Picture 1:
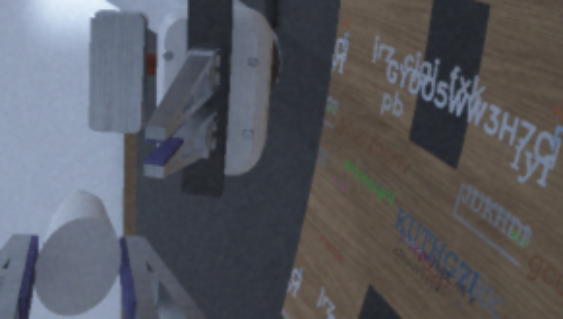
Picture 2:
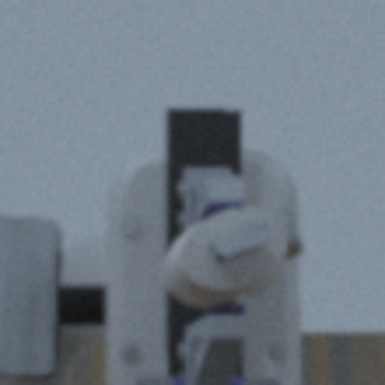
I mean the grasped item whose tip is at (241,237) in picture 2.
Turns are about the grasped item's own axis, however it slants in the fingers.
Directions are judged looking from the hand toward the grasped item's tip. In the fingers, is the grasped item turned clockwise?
yes
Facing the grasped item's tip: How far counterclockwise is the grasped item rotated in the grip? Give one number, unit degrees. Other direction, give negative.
19.5
